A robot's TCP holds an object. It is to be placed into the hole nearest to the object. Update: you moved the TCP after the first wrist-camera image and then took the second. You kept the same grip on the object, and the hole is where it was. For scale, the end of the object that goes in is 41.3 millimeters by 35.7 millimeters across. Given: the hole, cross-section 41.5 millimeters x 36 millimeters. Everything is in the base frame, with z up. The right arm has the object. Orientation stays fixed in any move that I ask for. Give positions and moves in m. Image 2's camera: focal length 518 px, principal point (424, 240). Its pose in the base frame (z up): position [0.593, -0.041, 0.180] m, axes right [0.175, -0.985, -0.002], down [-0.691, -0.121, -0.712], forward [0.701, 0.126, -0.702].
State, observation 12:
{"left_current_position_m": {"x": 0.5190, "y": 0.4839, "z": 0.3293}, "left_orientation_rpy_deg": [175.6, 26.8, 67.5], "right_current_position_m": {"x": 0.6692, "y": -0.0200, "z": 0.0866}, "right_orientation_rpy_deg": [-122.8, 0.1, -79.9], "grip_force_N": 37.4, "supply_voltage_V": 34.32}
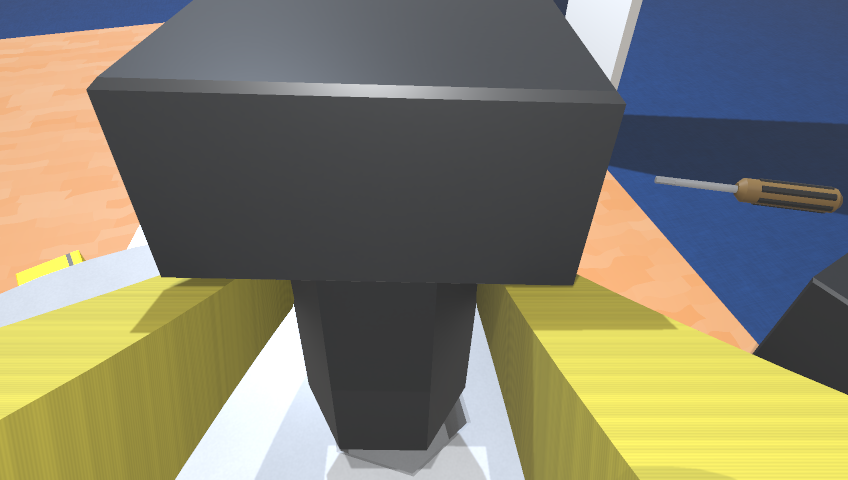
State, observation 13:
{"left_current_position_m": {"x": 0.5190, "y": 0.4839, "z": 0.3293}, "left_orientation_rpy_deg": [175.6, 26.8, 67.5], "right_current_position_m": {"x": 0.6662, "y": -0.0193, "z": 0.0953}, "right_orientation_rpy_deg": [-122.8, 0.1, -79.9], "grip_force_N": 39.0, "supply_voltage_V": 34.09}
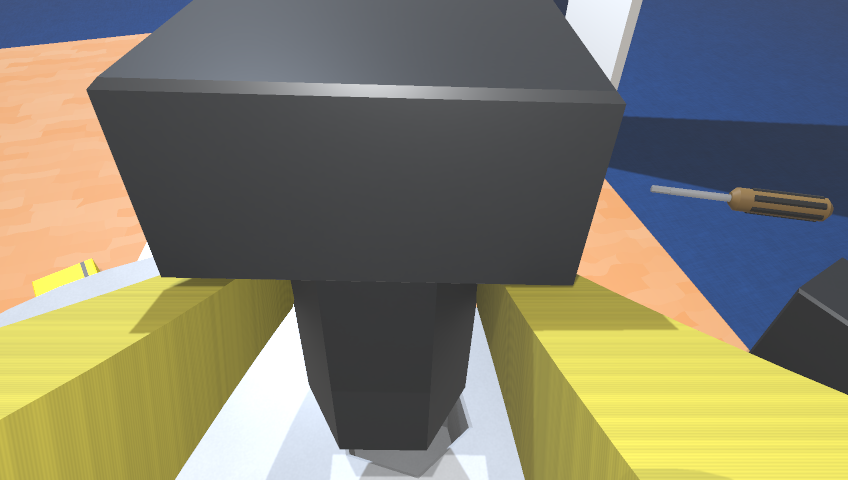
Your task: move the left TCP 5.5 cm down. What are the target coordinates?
{"x": 0.5190, "y": 0.4839, "z": 0.2743}
